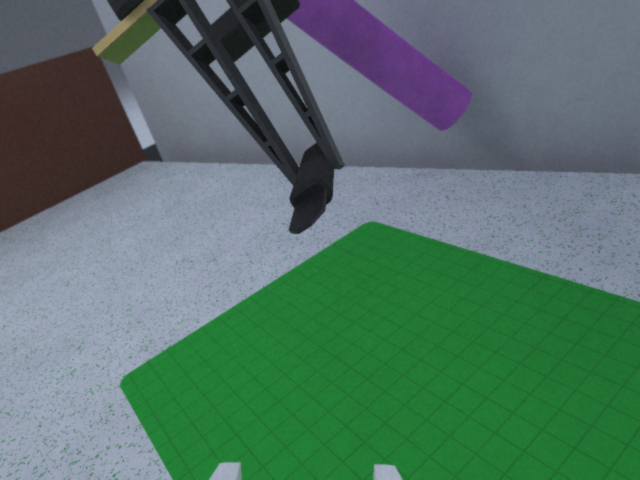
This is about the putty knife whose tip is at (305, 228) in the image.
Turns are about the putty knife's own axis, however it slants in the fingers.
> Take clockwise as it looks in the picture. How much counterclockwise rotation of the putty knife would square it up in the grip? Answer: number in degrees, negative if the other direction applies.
0

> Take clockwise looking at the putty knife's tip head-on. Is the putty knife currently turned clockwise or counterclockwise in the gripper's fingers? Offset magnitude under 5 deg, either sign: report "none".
none
